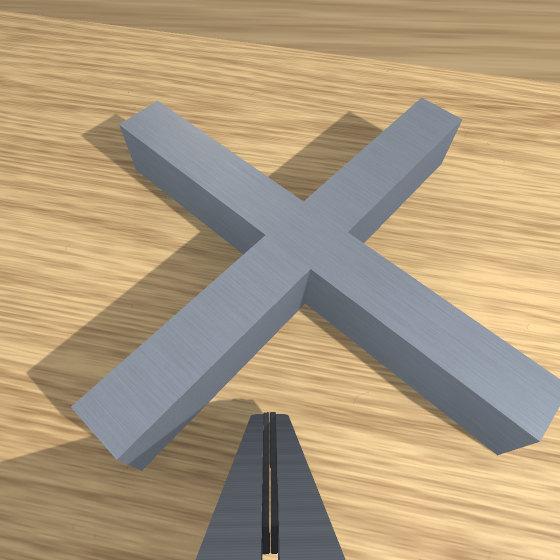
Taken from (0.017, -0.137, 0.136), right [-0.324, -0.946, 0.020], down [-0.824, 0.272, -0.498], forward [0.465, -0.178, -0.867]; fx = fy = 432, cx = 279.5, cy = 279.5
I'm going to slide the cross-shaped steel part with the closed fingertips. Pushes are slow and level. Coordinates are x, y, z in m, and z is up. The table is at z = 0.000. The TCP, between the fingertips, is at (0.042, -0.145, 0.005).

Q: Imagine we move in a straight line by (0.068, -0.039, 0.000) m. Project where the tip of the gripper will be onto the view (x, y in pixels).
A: (310, 217)

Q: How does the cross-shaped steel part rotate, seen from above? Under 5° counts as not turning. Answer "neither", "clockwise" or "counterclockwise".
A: neither

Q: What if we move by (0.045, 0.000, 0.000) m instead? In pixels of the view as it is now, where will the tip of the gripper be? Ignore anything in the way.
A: (228, 295)

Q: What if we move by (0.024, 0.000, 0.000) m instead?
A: (246, 351)

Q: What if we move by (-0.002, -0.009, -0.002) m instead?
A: (301, 420)
